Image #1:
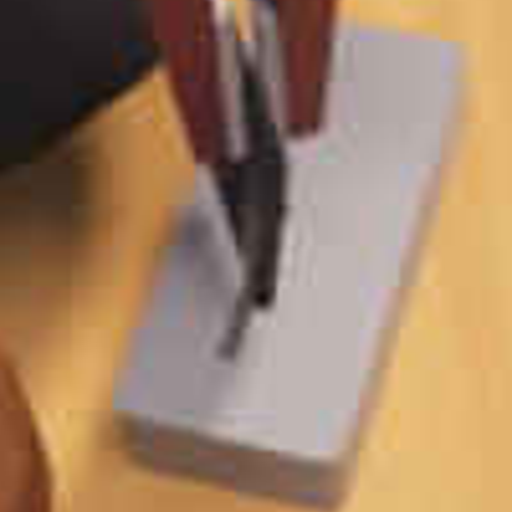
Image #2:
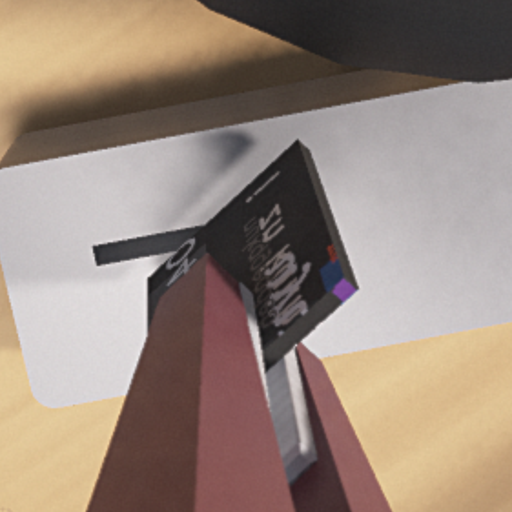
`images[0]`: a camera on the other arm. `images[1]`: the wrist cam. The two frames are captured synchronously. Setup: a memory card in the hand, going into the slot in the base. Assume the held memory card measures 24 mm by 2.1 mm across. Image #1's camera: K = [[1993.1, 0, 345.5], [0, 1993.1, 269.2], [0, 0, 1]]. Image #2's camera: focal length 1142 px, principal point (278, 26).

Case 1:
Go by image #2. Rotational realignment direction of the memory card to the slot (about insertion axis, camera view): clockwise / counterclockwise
clockwise
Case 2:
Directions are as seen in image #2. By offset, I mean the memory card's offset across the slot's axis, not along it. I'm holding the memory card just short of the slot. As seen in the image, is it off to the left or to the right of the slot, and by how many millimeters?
To the right, 3.5 mm
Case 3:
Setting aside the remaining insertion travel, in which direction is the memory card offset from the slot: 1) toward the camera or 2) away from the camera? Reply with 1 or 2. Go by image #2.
1
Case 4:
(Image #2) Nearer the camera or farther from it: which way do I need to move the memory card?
Farther from it.
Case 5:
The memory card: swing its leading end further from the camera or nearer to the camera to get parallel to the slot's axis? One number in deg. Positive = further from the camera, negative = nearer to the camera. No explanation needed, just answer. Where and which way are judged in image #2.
6
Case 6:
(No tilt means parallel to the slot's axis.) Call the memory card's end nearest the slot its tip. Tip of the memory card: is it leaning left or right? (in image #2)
Left.
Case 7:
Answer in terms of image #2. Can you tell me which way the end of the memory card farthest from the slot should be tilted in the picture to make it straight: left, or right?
Left
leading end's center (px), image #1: (240, 236)
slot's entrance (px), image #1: (254, 279)
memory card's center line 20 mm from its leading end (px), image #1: (247, 145)
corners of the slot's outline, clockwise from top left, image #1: (272, 202), (290, 206), (235, 361), (216, 357)
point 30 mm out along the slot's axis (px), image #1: (234, 145)
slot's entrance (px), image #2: (196, 236)
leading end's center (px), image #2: (227, 214)
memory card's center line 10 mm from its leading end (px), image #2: (234, 255)
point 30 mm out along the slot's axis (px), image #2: (187, 353)
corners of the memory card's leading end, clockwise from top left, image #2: (146, 277), (297, 137), (310, 150), (159, 288)
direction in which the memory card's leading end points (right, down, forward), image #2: [-0.11, -0.28, 0.95]
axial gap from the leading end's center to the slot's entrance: 2.9 mm
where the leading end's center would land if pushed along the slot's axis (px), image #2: (227, 205)
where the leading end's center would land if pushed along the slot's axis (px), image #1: (242, 248)
